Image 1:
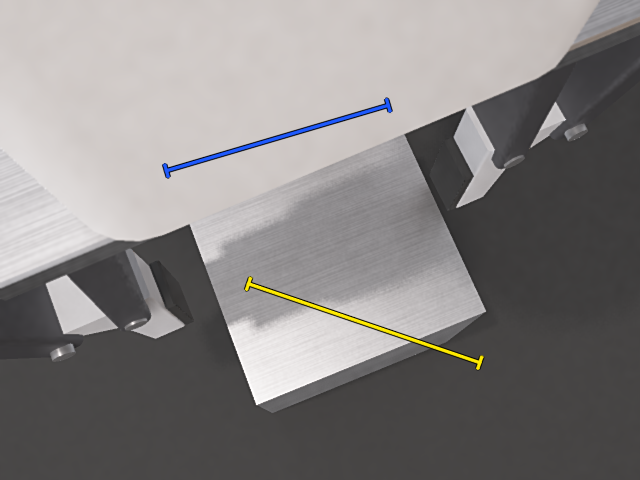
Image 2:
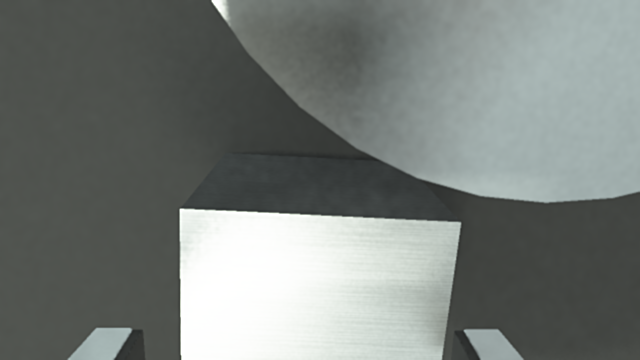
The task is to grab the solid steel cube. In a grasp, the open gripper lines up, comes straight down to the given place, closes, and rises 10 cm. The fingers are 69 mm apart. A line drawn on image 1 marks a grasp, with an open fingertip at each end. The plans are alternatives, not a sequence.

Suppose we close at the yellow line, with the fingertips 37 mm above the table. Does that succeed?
No.

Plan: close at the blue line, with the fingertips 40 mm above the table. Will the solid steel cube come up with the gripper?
No.
